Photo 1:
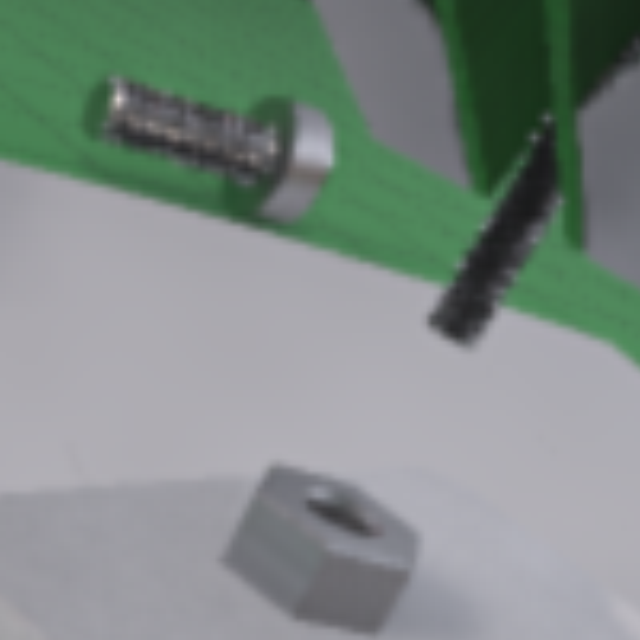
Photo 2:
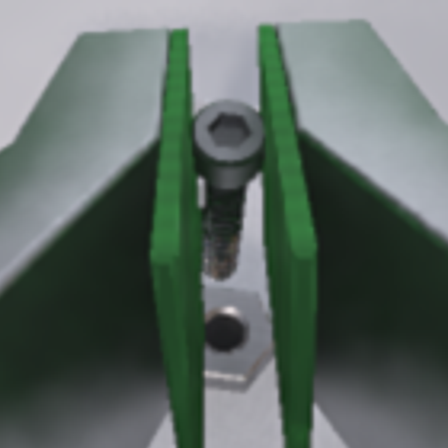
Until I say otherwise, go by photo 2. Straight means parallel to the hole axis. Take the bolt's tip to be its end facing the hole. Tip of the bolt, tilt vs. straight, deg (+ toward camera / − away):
-3°
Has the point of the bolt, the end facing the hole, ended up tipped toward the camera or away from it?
Away from it
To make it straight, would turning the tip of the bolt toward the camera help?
Yes
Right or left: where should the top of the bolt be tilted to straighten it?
left
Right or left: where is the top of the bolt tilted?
right
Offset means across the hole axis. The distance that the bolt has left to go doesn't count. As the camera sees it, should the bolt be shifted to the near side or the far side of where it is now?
the near side
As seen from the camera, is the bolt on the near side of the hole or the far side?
far
